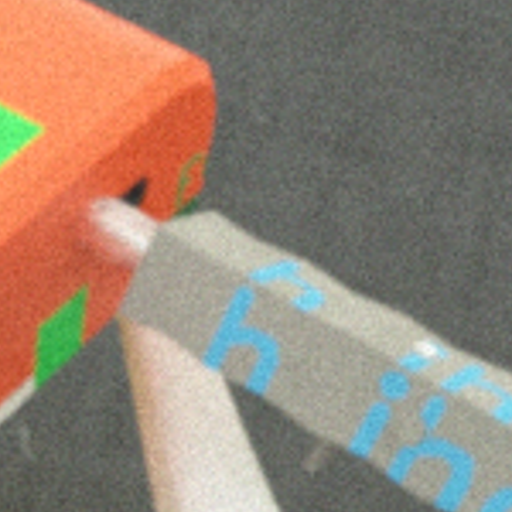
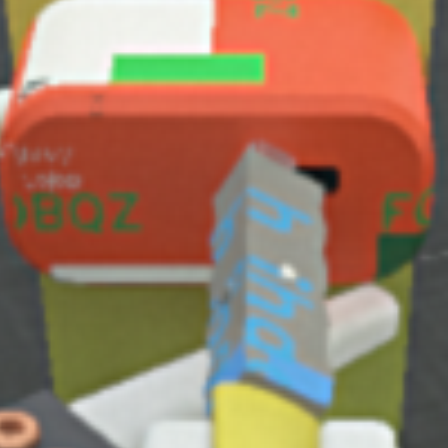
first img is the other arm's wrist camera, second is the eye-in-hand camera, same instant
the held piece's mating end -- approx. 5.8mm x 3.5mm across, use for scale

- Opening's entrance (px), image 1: (124, 207)
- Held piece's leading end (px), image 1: (90, 217)
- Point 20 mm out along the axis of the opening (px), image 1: (336, 326)
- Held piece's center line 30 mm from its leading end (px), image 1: (431, 414)
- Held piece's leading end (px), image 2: (268, 158)
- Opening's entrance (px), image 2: (313, 180)
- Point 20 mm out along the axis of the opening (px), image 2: (317, 280)
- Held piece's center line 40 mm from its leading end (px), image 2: (268, 378)
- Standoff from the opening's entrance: 0.1 mm
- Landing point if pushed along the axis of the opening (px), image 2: (268, 158)
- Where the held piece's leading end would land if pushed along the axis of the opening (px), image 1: (88, 216)

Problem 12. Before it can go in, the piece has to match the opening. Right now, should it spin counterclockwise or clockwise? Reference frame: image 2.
counterclockwise

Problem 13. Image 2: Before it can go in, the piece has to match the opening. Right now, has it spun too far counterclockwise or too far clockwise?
clockwise

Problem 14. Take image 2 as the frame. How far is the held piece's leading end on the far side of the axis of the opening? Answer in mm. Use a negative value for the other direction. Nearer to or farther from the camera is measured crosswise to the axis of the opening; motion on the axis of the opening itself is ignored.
-3.1

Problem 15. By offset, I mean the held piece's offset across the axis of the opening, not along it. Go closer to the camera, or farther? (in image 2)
Farther.
